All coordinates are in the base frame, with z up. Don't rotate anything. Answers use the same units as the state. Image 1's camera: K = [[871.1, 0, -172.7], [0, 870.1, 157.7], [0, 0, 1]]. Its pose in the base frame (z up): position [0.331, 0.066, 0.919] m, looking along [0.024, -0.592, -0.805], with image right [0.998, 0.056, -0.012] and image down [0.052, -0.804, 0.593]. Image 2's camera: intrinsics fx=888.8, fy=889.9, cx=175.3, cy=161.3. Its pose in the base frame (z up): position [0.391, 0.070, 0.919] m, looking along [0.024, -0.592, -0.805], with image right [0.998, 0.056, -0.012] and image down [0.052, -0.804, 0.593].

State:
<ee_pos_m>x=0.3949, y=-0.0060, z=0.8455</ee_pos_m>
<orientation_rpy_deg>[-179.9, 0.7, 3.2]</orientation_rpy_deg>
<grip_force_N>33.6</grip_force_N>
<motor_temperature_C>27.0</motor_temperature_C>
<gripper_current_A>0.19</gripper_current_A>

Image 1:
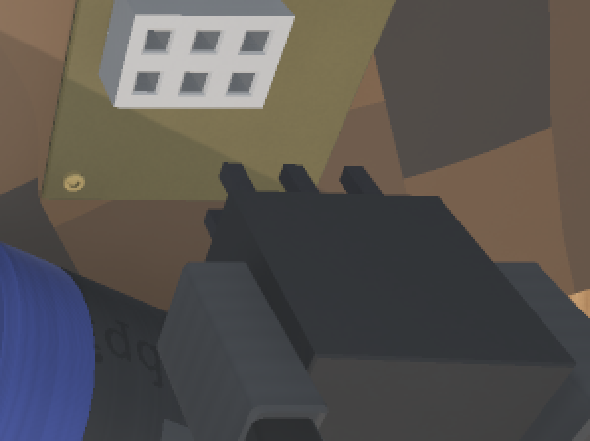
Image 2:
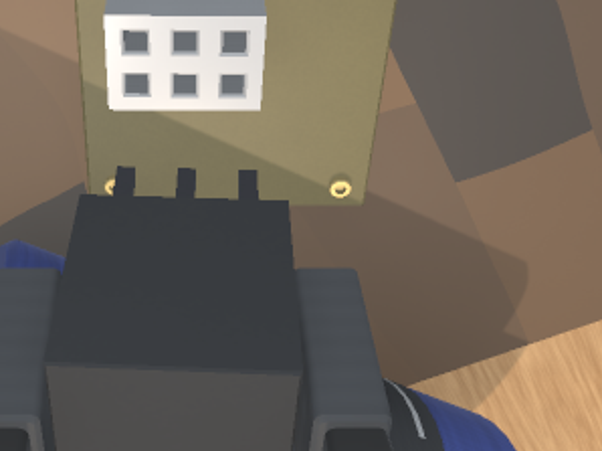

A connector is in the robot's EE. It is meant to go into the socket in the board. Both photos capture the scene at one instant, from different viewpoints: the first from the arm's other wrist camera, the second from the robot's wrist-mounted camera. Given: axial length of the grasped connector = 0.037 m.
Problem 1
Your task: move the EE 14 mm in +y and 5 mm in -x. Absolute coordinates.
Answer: x=0.3899, y=0.0080, z=0.8455
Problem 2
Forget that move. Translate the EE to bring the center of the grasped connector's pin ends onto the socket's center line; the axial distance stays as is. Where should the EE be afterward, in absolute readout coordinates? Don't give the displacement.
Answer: x=0.3944, y=-0.0044, z=0.8455
